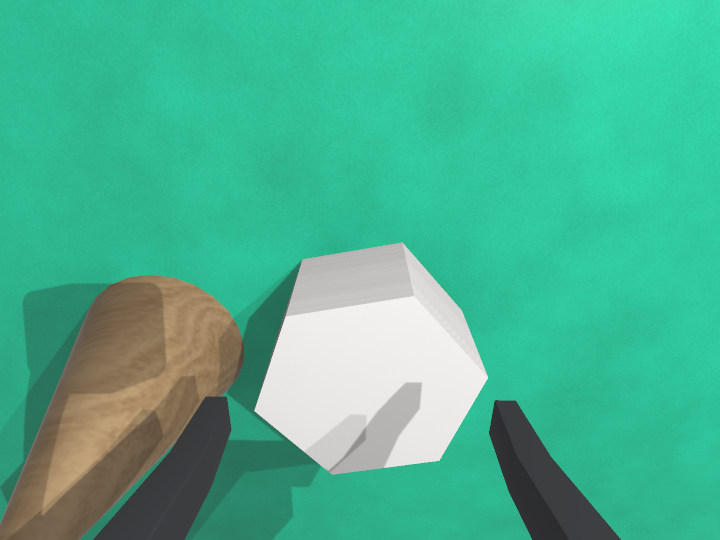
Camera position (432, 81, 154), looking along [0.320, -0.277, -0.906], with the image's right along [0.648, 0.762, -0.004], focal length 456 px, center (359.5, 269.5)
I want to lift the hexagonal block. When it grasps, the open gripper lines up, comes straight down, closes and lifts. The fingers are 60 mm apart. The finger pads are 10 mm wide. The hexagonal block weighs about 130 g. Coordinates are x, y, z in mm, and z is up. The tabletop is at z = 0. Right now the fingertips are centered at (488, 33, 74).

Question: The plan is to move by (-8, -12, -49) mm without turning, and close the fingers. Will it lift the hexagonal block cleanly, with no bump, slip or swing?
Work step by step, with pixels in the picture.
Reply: Open fingertips: (224, 312) and (407, 314)
Their height above the table: 25 mm
Way in: a finger hits the hexagonal block at (413, 326).
Answer: No
